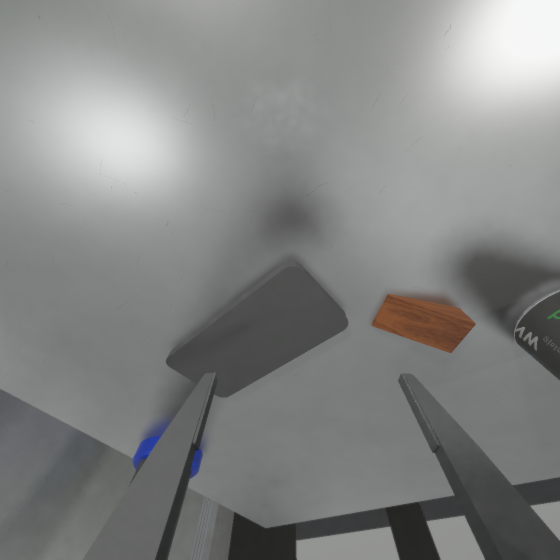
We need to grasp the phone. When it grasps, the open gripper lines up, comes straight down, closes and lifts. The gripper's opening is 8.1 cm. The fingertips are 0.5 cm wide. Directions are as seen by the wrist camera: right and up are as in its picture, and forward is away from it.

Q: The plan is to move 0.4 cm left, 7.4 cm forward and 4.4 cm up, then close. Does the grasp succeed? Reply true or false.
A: false

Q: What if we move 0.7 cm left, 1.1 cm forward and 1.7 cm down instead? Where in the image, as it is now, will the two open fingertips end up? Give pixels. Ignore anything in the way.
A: [209, 399] and [373, 400]

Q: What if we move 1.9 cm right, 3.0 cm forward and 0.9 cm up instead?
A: [264, 338] and [405, 338]

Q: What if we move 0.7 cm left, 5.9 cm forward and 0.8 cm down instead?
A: [229, 353] and [346, 353]

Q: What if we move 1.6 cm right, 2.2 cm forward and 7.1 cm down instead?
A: [256, 489] and [407, 491]
